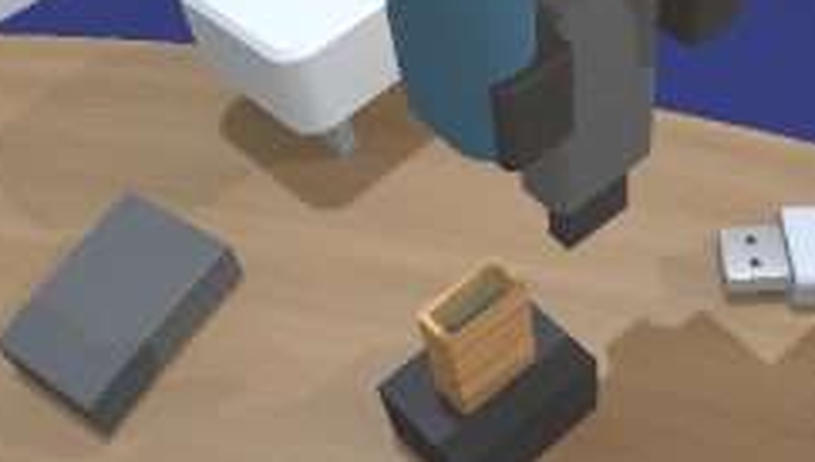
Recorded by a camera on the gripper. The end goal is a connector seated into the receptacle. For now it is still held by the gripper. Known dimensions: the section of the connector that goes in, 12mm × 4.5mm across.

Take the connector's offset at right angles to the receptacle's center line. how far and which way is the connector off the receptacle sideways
18.1 mm right
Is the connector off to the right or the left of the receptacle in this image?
The right
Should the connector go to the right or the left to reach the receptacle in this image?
The left
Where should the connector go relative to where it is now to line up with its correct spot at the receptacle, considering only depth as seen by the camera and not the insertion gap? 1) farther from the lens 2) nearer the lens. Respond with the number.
2
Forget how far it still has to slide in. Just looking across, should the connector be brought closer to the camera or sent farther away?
closer
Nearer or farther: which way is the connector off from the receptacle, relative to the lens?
Farther
